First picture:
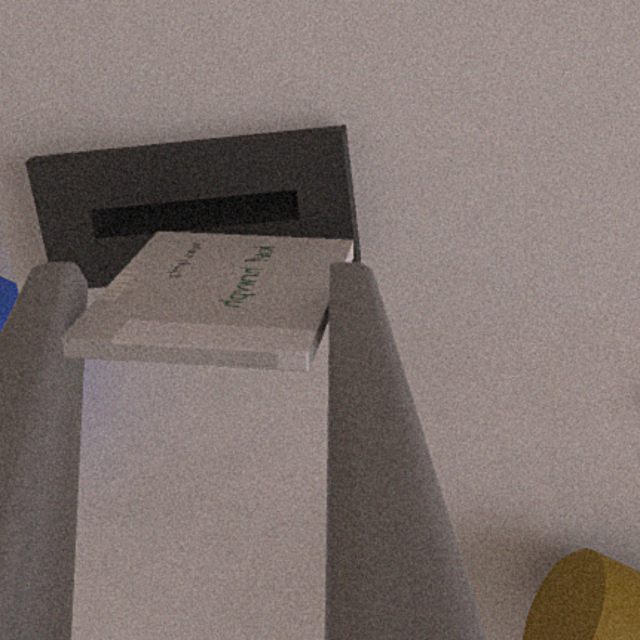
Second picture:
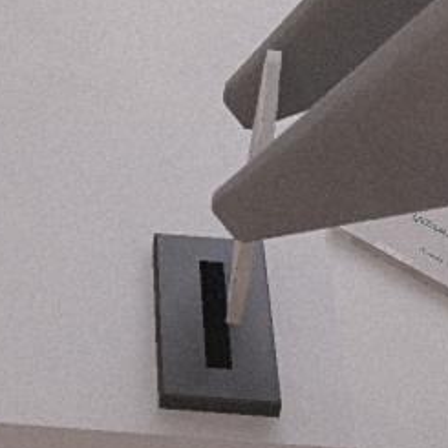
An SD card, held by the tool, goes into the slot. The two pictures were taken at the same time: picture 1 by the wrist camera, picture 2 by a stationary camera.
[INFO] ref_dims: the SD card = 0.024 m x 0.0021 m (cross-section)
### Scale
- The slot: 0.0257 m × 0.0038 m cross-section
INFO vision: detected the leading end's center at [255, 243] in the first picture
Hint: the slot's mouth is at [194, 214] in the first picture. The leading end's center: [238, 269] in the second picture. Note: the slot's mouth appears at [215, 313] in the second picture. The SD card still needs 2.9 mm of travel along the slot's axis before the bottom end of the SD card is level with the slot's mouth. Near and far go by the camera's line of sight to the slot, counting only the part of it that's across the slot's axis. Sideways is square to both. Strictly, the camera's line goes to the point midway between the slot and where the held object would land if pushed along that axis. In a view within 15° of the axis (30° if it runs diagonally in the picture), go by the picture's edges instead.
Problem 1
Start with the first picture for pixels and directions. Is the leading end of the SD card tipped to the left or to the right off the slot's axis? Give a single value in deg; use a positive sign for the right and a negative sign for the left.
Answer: 6

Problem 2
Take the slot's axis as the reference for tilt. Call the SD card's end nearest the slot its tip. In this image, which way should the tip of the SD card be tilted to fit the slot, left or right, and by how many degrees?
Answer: Left, 6 degrees

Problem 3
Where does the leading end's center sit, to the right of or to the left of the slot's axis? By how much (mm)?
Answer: right, 8.1 mm

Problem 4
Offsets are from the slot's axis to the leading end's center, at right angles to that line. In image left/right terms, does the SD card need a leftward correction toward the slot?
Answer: Yes

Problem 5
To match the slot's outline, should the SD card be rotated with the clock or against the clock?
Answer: against

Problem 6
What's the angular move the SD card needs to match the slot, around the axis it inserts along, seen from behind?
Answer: 6 degrees counterclockwise
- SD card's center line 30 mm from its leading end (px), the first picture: [188, 346]
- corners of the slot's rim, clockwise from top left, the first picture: [89, 209], [296, 189], [300, 219], [95, 238]
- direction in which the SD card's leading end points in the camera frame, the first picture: [0.13, -0.36, 0.92]
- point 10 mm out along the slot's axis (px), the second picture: [225, 259]
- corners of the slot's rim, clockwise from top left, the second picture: [198, 260], [223, 262], [232, 369], [206, 367]
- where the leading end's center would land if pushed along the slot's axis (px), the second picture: [235, 284]
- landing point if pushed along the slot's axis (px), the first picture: [258, 235]
